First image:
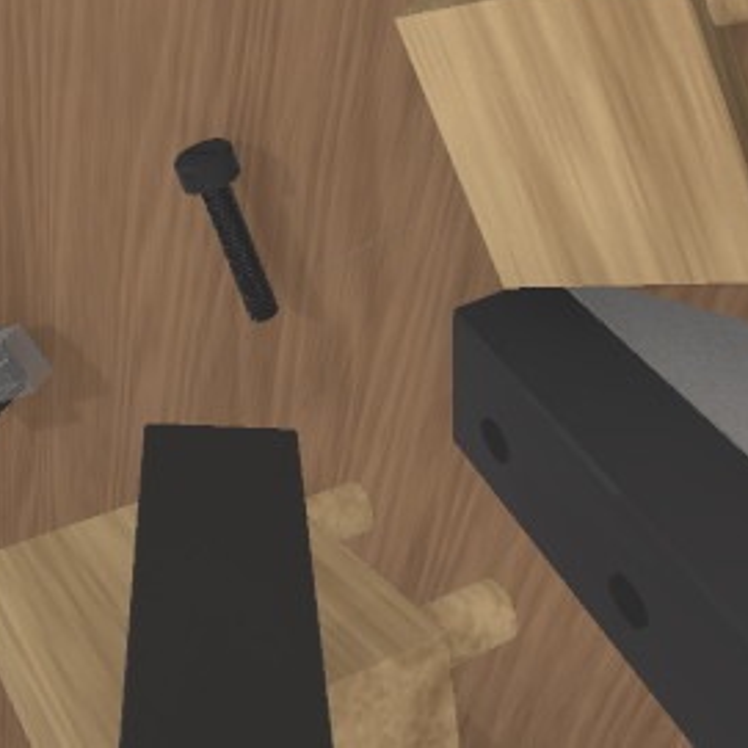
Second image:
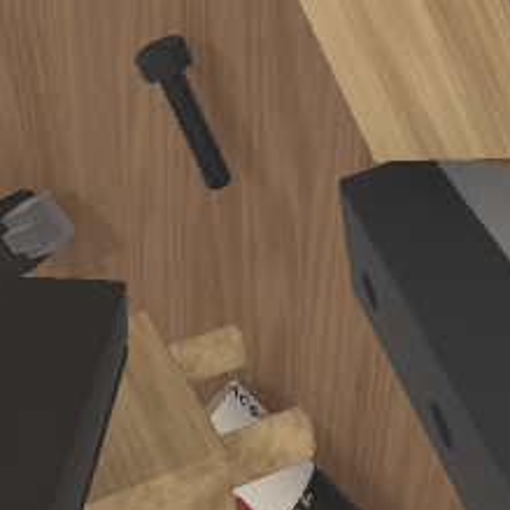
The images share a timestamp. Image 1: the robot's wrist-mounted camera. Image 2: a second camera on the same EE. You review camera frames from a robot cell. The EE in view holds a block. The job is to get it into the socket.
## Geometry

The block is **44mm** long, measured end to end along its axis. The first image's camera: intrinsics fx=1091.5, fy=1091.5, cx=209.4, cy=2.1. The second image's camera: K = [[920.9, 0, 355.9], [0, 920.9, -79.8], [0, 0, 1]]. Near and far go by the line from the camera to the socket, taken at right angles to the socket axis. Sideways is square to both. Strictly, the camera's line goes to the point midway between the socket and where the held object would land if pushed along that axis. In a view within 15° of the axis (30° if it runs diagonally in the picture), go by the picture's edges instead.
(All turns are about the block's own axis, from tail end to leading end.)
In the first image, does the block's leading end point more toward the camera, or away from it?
Away
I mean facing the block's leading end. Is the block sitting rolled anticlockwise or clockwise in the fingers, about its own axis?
Clockwise
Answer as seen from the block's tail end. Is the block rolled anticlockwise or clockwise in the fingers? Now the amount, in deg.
Anticlockwise, 21 degrees
